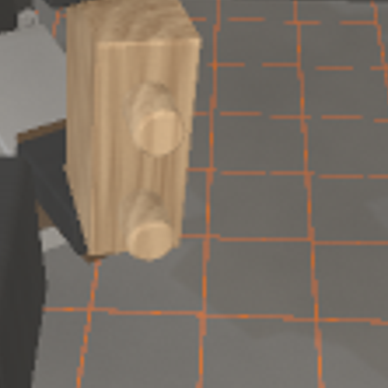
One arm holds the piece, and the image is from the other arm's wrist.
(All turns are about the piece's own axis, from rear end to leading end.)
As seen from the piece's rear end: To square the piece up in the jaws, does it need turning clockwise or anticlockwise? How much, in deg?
clockwise, 6 degrees
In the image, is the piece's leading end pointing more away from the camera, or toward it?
toward
